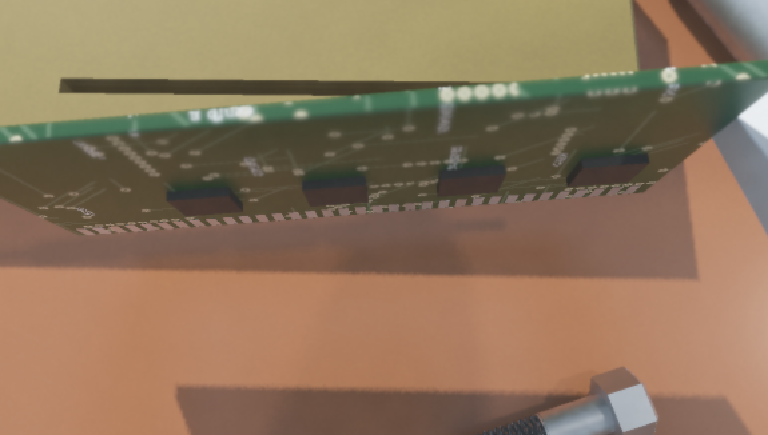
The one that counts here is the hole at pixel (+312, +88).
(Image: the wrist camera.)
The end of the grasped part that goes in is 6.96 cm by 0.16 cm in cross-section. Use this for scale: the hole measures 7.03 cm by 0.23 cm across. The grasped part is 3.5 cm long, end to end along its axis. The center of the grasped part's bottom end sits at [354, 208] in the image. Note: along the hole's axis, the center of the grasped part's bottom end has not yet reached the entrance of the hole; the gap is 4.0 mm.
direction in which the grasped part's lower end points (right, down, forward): [0.09, 0.31, 0.95]

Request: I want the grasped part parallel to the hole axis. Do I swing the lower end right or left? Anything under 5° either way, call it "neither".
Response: neither

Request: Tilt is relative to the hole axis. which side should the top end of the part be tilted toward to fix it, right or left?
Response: right
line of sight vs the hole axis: 23°
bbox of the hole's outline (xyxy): [63, 78, 567, 98]
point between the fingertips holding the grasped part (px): [336, 121]
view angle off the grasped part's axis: 14°

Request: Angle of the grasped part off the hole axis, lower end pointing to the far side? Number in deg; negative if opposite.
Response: 0
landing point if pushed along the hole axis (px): [354, 215]

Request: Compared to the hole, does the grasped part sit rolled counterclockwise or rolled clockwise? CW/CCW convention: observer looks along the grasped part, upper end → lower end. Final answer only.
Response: counterclockwise

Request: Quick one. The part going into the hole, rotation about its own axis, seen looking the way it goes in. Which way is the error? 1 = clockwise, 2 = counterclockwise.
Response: 2
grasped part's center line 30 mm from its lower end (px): [333, 128]
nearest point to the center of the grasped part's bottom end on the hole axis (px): [310, 76]

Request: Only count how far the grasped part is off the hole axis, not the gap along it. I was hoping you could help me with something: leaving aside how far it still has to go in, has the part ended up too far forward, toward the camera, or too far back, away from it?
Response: forward

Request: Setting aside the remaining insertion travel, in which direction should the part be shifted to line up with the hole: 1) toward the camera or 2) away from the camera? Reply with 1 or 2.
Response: 2
